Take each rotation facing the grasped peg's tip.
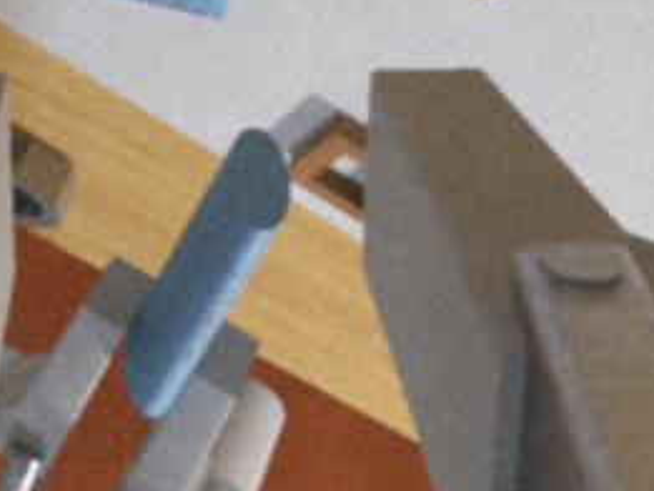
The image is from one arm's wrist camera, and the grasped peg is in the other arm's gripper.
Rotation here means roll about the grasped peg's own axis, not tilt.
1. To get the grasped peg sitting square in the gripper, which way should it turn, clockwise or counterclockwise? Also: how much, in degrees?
16 degrees clockwise

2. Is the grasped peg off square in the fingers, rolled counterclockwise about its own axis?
Yes
